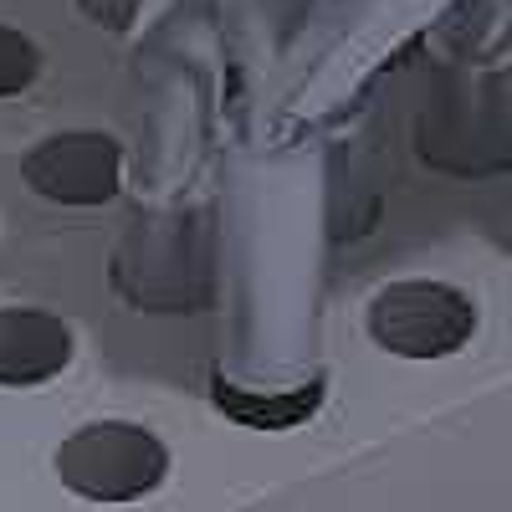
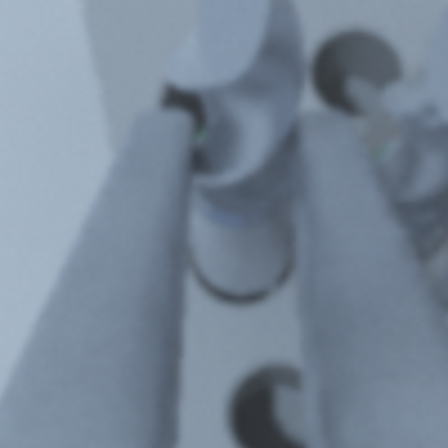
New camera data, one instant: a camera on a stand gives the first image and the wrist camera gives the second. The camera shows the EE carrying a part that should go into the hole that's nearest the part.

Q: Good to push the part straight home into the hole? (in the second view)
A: Yes. It's lined up and straight, so slide it straight in.
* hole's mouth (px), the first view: (267, 384)
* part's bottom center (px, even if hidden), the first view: (268, 363)
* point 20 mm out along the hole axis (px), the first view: (269, 250)
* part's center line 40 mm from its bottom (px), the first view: (272, 88)
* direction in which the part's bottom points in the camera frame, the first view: [0.02, 0.62, 0.78]
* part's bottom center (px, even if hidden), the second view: (242, 249)
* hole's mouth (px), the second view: (242, 254)
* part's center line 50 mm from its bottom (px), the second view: (237, 128)
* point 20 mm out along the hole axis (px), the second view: (241, 215)
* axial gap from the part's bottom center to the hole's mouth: 3 mm
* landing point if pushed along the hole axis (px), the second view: (242, 254)
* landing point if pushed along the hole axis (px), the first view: (268, 384)
